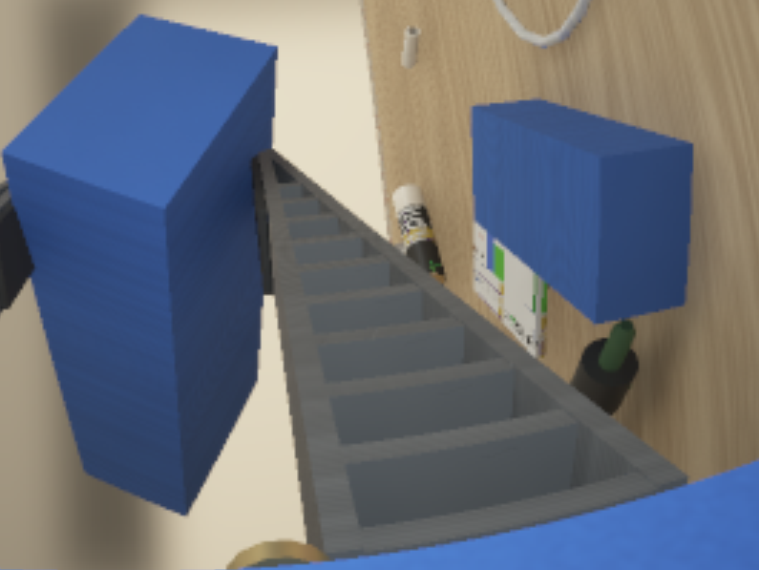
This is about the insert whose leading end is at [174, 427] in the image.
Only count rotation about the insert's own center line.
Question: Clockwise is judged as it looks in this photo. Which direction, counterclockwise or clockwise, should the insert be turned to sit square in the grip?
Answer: counterclockwise
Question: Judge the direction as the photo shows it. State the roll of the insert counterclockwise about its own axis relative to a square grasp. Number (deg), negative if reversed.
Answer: -26
